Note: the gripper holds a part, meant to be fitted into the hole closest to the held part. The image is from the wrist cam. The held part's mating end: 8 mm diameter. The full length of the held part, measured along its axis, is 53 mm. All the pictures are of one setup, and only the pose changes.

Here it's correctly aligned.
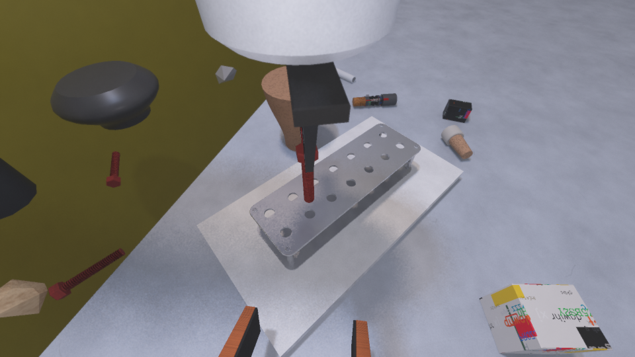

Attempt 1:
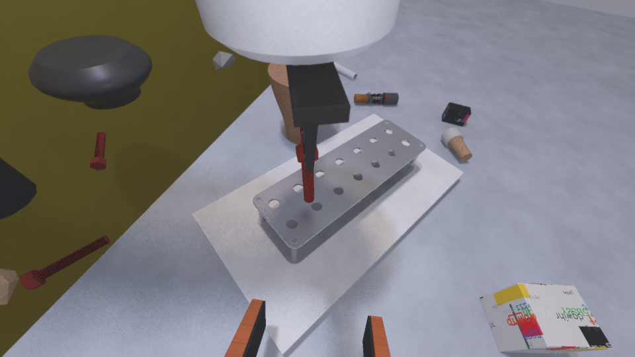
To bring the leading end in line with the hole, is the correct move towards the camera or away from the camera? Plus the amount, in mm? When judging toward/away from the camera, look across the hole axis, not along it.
Away, 1 mm
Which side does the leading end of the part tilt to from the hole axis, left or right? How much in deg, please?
Right, 5°
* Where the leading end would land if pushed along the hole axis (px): [308, 206]

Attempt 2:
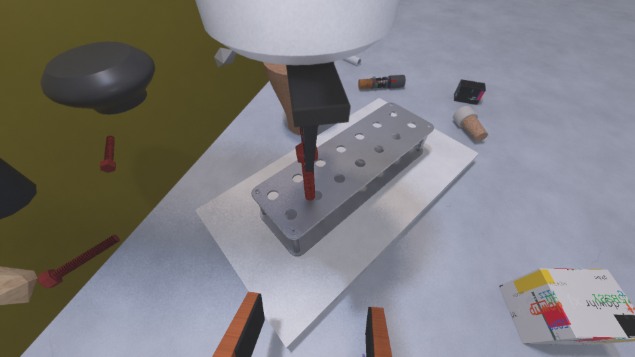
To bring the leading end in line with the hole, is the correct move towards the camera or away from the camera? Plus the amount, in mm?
Away, 1 mm
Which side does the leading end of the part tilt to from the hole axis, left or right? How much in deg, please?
Right, 1°
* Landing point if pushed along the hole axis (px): [310, 196]

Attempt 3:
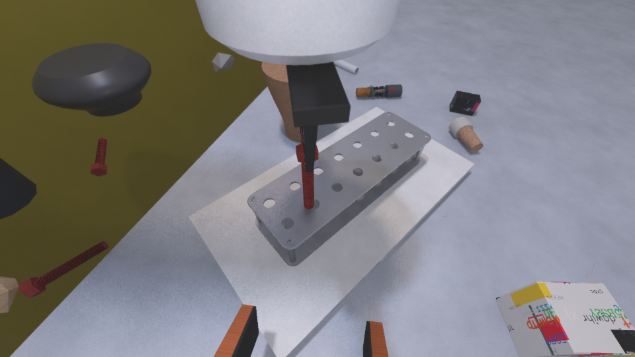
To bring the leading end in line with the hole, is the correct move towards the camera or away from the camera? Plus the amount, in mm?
Away, 3 mm
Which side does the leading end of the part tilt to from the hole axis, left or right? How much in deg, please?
Right, 1°
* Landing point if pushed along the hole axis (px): [309, 206]

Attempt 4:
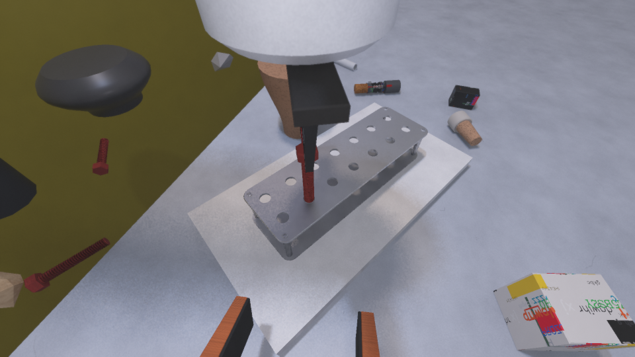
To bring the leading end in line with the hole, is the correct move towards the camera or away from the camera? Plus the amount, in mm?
Away, 1 mm
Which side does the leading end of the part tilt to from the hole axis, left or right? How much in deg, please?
0°
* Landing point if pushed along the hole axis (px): [309, 199]

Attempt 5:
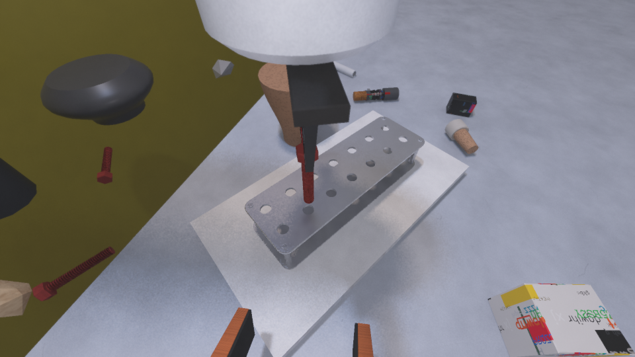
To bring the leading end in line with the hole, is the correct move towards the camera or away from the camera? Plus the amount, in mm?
Towards, 2 mm
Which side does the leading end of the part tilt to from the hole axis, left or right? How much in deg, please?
Left, 1°
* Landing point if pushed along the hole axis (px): [309, 207]

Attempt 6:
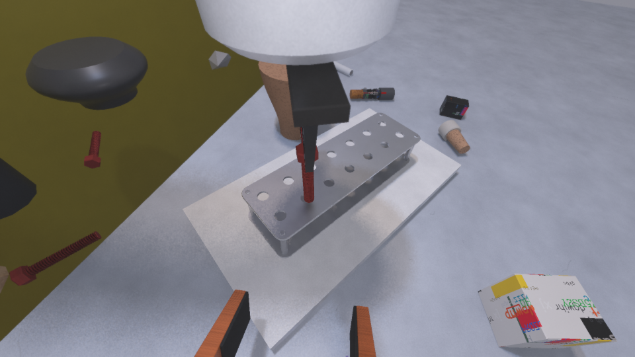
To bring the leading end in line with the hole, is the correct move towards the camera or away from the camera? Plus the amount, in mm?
Away, 4 mm
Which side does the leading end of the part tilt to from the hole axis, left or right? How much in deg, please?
Right, 3°
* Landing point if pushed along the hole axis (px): [309, 202]
